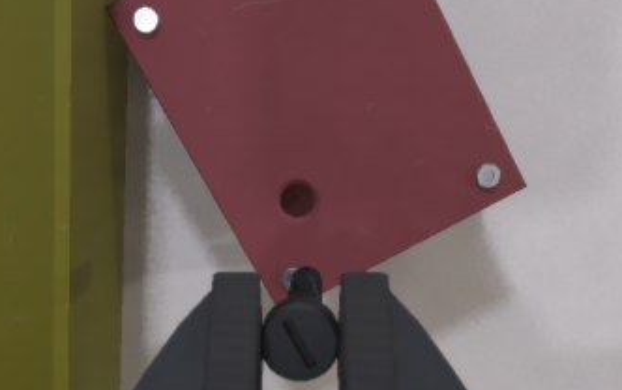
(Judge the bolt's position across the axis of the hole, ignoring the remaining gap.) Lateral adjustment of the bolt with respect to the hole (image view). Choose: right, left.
Left
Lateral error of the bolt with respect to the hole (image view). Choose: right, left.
Right
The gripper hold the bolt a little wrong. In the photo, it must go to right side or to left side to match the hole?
Left side
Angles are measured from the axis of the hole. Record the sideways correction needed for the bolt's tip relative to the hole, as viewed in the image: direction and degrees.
Left, 1.7°
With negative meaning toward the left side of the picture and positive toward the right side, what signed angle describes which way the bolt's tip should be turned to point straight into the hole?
-1.7°
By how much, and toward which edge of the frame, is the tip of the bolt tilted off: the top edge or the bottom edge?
3.5° toward the bottom edge
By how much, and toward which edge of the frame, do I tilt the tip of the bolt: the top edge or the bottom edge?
3.5° toward the top edge
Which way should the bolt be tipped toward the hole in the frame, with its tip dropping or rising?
rising
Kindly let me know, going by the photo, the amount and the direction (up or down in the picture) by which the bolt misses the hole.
Down, 8 mm
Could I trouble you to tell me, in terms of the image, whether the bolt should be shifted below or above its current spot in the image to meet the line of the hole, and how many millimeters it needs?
Above, 8 mm
